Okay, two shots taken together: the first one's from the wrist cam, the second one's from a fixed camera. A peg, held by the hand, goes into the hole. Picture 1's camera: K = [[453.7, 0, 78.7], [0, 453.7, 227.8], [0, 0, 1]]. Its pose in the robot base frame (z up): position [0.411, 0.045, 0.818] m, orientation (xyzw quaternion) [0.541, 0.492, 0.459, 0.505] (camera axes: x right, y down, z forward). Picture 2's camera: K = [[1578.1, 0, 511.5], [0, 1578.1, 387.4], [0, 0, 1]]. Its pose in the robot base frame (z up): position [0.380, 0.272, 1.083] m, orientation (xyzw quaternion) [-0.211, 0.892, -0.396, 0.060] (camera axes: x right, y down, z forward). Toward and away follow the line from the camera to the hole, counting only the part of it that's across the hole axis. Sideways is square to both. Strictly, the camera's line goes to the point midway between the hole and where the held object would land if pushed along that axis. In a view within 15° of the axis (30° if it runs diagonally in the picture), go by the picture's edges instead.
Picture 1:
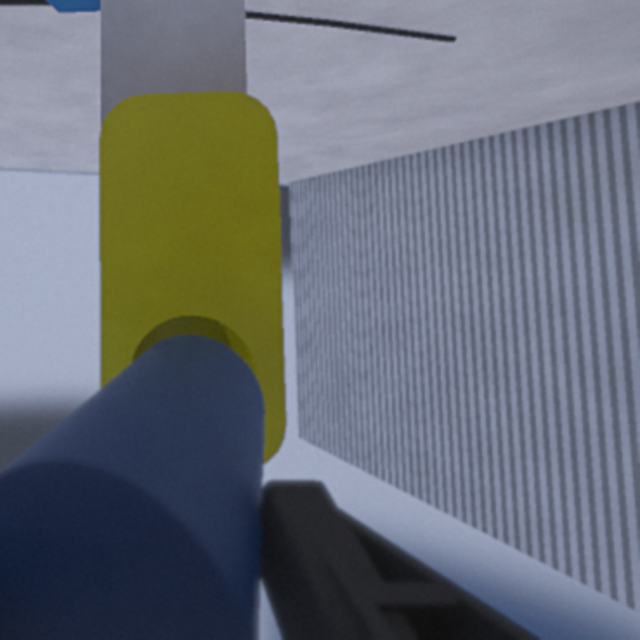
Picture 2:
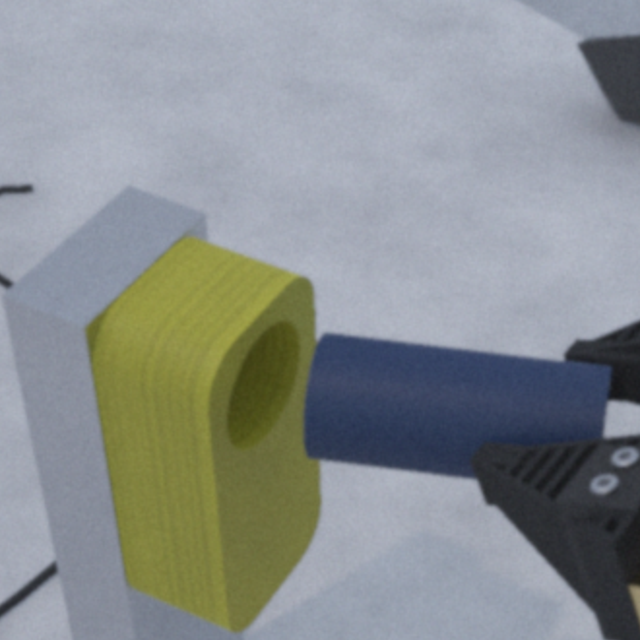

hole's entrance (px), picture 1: (193, 379)
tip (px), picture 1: (193, 401)
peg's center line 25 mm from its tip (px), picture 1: (169, 450)
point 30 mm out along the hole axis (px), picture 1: (219, 425)
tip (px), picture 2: (318, 395)
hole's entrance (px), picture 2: (264, 386)
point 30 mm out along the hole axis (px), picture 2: (386, 432)
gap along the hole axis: 12.5 mm
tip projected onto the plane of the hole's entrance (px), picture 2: (268, 376)
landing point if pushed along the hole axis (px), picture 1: (185, 385)
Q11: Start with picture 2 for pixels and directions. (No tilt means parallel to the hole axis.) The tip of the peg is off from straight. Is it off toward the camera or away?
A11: toward
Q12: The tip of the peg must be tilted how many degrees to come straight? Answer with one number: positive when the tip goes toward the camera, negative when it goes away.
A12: -11°
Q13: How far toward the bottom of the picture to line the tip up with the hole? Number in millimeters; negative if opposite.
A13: 2.2
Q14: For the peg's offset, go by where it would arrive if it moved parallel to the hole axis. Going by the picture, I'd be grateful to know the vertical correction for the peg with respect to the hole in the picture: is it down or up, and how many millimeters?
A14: Down, 2.2 mm
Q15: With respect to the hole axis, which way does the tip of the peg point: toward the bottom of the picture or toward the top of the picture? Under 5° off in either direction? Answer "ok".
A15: down
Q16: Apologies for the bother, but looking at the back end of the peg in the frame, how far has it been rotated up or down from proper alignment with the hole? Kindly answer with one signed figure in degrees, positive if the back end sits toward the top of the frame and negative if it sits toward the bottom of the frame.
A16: +14°
